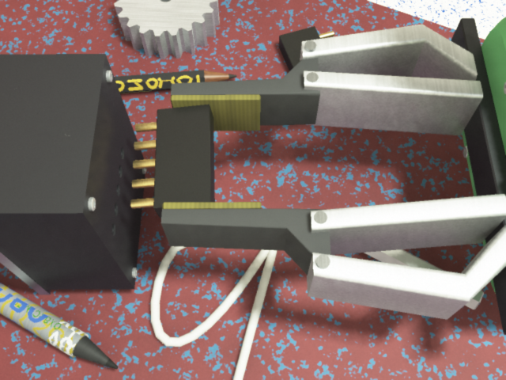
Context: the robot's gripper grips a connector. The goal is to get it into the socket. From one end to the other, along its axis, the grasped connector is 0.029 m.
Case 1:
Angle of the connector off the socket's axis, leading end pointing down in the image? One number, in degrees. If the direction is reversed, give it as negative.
5

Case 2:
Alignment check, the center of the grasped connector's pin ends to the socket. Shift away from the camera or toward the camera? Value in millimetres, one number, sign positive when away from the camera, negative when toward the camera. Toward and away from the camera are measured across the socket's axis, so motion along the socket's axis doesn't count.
3.7

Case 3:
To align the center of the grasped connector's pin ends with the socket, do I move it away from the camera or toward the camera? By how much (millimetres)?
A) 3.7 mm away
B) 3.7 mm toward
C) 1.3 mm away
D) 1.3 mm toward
A

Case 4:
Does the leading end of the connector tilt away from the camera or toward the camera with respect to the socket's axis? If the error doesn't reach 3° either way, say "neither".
away

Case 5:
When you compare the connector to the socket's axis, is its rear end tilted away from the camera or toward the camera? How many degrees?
4° toward

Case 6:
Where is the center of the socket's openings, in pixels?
x=118, y=190

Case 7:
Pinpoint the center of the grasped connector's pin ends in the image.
x=134, y=164

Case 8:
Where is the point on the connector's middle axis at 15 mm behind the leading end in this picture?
x=174, y=161

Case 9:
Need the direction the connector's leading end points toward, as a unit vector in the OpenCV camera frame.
[-0.99, 0.09, 0.08]

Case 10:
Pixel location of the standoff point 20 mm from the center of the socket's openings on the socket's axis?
x=171, y=189

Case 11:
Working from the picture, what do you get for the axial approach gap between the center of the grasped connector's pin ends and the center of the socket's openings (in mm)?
6.9

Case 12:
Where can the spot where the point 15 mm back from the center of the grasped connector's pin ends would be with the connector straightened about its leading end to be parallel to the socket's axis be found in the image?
x=174, y=164

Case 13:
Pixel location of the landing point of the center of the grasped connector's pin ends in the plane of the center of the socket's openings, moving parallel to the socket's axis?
x=115, y=165
